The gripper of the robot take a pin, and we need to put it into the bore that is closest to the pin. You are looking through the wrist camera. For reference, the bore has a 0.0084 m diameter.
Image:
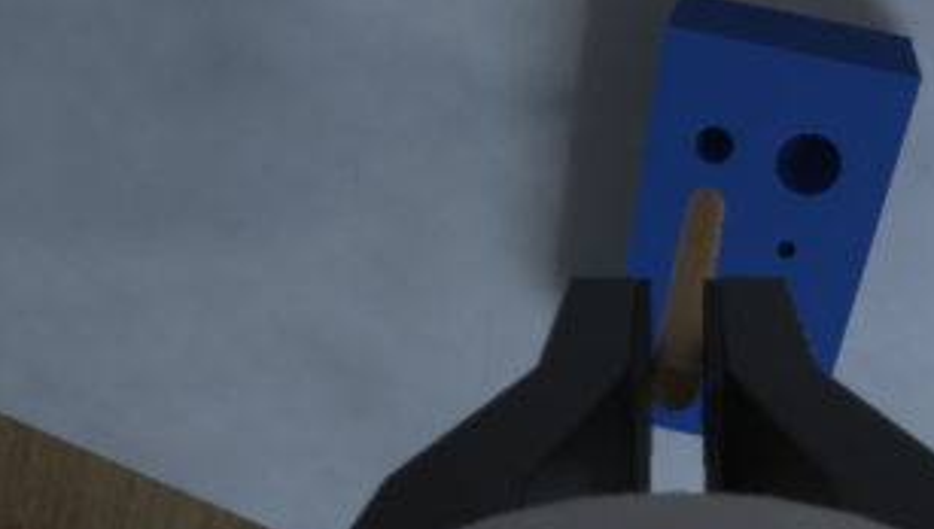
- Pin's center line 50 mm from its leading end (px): (683, 328)

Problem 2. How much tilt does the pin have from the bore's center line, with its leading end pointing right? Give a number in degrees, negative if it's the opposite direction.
-1.5
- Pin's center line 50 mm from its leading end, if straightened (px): (673, 335)
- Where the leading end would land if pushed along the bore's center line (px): (718, 157)
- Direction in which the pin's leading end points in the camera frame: [0.09, -0.48, 0.87]
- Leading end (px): (706, 204)
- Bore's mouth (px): (714, 145)

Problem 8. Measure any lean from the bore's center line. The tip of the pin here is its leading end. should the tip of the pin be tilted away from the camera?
no

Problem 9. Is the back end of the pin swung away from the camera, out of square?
No

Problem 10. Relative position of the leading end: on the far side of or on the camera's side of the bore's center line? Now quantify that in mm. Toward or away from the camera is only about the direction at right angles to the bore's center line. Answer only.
Far side, 2 mm
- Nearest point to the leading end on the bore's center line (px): (701, 191)
